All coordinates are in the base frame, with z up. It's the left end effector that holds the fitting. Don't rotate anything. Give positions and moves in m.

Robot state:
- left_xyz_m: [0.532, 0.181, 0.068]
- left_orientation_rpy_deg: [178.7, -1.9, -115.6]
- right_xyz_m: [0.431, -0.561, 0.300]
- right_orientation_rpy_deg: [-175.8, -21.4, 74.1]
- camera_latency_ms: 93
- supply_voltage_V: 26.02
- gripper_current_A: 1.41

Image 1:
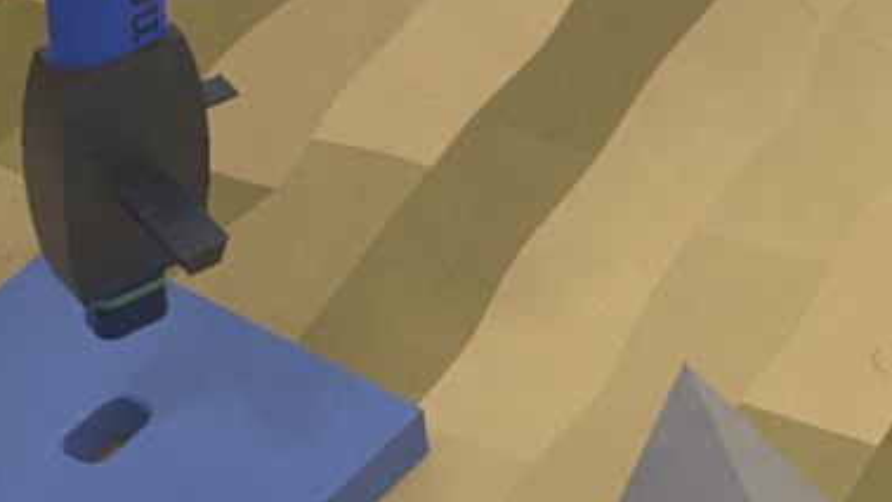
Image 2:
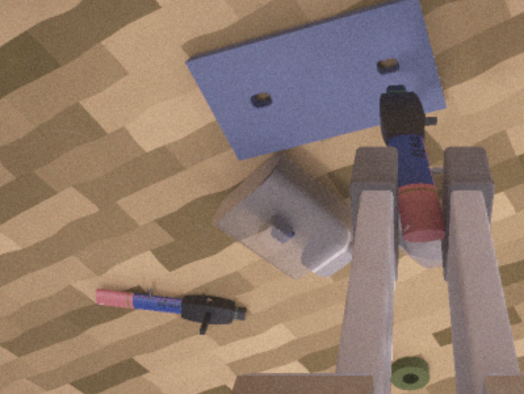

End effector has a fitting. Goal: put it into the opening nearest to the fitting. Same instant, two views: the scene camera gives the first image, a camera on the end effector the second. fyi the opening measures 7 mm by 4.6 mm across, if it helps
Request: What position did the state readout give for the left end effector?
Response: [0.532, 0.181, 0.068]

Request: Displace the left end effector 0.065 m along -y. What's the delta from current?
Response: [0.000, -0.065, 0.000]
